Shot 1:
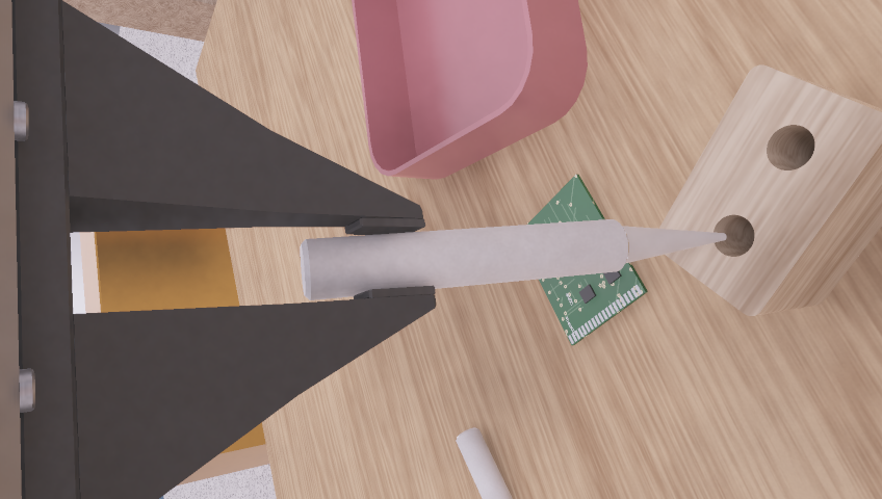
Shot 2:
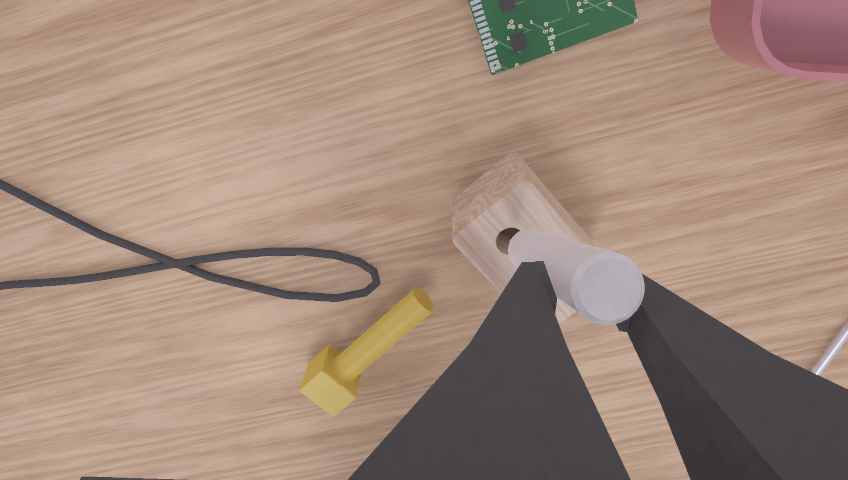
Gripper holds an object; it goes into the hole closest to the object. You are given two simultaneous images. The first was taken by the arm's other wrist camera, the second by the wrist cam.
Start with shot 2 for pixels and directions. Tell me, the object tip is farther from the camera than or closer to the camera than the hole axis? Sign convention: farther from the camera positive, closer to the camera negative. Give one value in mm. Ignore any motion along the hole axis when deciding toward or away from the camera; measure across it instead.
-1.1
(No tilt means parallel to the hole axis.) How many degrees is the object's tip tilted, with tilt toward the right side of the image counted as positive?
-7.4°
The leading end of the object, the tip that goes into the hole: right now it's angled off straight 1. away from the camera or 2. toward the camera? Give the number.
1
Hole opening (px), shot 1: (733,235)
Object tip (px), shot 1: (723,236)
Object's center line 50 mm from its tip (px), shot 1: (542,251)
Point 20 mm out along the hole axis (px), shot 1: (688,236)
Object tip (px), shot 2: (511,241)
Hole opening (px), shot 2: (510,241)
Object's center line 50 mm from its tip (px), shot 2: (542,256)
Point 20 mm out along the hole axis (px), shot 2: (517,267)
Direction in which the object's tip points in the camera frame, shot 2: [0.00, -0.07, 1.00]
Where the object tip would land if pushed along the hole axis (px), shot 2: (511,238)
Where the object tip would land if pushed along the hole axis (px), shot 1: (728,236)
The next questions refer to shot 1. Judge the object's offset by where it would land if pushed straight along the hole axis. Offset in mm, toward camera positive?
-1.1 mm
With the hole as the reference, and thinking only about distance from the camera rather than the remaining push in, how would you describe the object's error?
Further from the camera than the target
